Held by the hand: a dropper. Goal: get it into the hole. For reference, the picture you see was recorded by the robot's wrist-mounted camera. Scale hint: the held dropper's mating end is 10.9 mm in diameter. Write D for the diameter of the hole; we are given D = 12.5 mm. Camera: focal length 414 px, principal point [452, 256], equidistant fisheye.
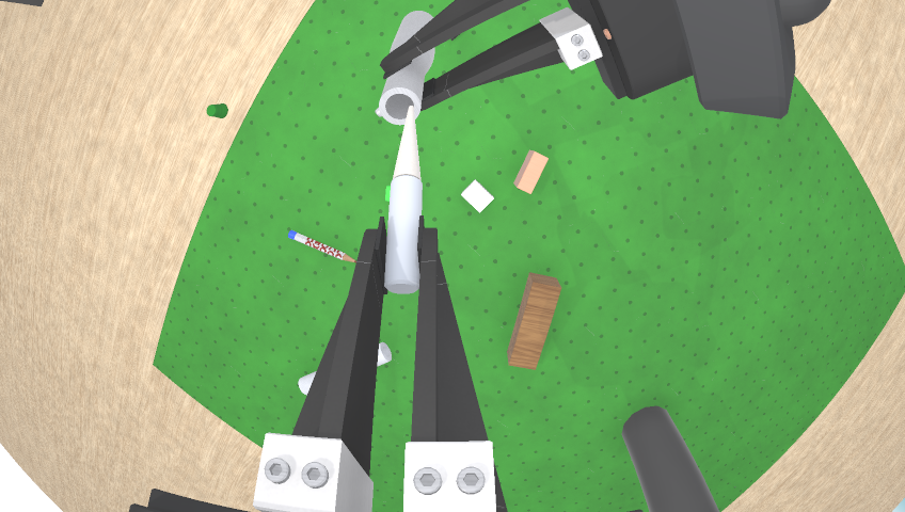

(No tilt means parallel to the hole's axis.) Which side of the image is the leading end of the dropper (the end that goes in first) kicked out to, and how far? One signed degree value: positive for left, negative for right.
4°

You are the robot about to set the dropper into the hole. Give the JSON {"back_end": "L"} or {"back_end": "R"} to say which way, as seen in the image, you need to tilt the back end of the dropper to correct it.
{"back_end": "L"}

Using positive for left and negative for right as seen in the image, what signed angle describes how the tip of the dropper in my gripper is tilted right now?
4°

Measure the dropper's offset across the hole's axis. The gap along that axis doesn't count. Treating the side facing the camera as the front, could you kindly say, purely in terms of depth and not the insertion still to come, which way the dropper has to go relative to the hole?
Toward the back

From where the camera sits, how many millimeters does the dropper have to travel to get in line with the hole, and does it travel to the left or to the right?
5 mm, to the left

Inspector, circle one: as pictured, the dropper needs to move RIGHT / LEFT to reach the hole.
Left

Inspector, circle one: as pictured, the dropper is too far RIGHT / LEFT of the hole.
Right

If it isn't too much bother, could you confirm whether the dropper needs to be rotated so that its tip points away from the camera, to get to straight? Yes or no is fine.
Yes

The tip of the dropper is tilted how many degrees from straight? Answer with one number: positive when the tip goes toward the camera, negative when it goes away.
+19°
